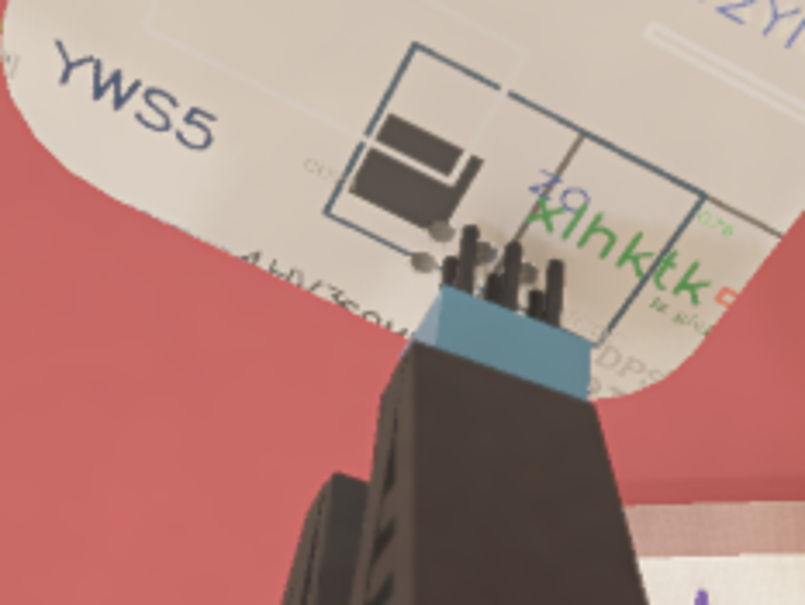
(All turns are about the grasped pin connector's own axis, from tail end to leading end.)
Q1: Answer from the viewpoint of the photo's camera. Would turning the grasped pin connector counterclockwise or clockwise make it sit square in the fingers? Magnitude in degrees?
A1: 0°
